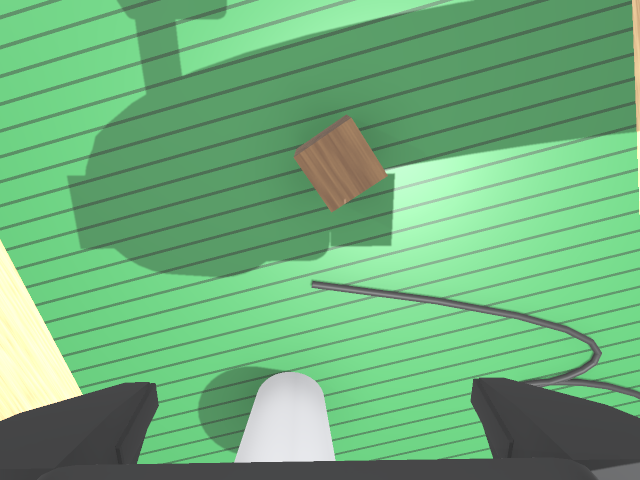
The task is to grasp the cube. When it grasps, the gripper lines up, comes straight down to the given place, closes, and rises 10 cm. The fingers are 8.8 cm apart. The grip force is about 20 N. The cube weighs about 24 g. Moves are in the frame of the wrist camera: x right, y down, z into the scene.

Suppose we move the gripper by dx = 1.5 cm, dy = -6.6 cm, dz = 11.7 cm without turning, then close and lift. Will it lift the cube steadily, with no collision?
No.

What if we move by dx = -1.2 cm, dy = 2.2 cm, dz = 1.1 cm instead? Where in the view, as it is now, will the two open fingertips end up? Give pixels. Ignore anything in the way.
(133, 452) and (421, 448)

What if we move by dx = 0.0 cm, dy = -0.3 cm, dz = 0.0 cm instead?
(157, 384) and (471, 380)
